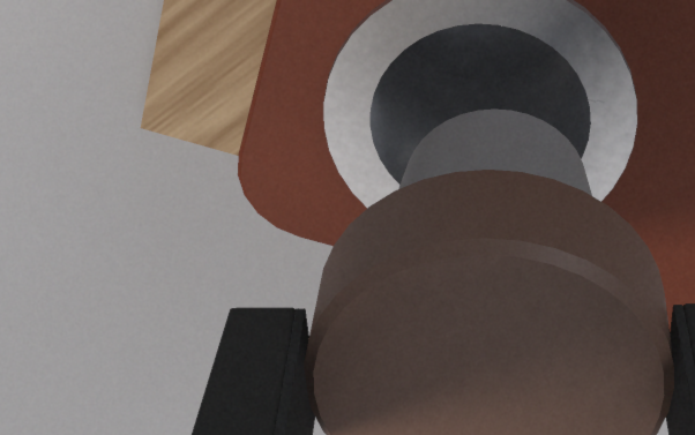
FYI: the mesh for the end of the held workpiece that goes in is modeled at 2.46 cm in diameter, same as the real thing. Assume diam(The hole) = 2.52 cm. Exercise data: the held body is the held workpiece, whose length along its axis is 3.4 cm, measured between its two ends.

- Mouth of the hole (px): (480, 125)
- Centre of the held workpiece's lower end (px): (495, 189)
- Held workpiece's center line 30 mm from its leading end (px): (489, 367)
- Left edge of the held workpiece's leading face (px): (404, 187)
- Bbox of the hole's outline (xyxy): [370, 24, 590, 215]
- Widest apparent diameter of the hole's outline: 220 px
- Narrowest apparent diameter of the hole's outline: 190 px
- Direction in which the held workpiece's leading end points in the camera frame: [0.03, -0.66, 0.75]
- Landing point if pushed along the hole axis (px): (495, 161)
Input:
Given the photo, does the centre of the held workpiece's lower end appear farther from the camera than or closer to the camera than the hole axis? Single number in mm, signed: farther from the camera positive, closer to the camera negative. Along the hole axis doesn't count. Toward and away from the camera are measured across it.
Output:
4.8
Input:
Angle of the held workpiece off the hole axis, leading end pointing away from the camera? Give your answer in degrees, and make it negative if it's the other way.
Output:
0
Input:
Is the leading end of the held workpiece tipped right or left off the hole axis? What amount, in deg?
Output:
Right, 1 deg
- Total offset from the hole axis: 5.2 mm
